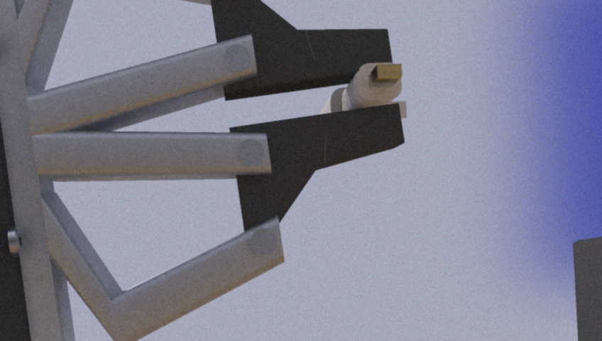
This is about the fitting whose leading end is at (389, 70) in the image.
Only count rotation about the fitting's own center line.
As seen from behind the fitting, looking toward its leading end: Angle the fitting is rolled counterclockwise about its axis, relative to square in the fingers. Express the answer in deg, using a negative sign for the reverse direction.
6.0

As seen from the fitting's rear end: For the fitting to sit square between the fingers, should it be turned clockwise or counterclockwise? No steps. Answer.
Clockwise

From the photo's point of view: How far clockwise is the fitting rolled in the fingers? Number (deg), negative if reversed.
6.0
